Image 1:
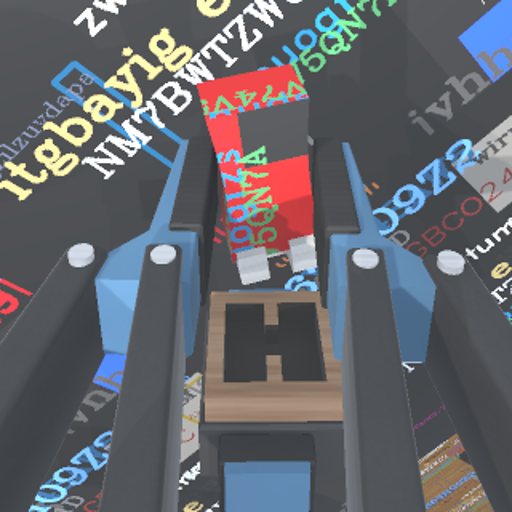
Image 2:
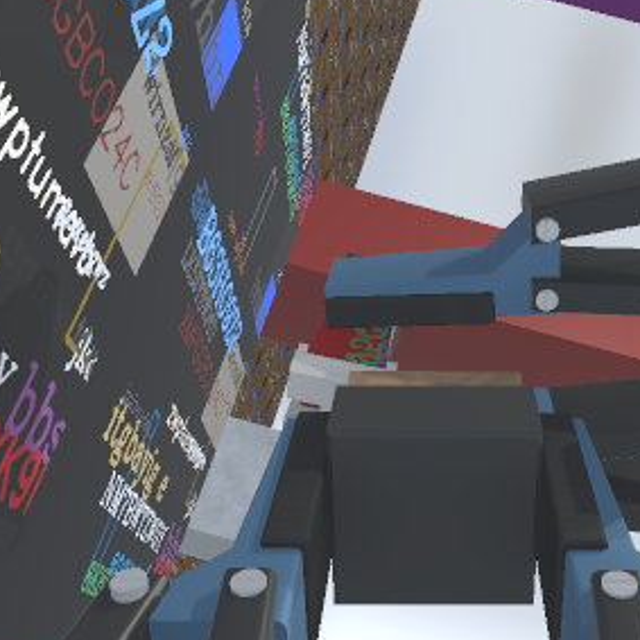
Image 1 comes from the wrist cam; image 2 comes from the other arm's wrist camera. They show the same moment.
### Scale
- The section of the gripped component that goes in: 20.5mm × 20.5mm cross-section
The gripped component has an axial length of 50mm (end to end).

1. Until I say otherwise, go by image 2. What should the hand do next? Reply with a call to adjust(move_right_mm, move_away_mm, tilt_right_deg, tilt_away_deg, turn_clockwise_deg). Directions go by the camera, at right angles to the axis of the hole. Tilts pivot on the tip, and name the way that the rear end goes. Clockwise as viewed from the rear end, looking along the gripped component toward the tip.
adjust(20.2, -3.2, -5, 8, 11)
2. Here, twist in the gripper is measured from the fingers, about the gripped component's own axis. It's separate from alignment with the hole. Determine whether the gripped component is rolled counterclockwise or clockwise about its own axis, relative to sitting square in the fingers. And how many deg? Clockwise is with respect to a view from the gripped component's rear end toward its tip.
13 degrees counterclockwise
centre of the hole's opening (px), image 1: (272, 339)
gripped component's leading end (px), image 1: (272, 247)
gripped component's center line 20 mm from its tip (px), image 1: (264, 189)
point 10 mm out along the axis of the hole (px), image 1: (273, 307)
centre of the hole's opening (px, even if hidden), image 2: (434, 445)
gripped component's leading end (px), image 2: (333, 420)
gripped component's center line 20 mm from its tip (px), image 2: (351, 364)
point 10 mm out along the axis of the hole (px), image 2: (434, 417)
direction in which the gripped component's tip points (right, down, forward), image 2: [-0.10, 0.46, -0.88]
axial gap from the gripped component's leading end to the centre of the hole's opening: 10.5 mm
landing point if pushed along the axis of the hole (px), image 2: (327, 448)
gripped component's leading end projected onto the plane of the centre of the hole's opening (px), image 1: (272, 278)
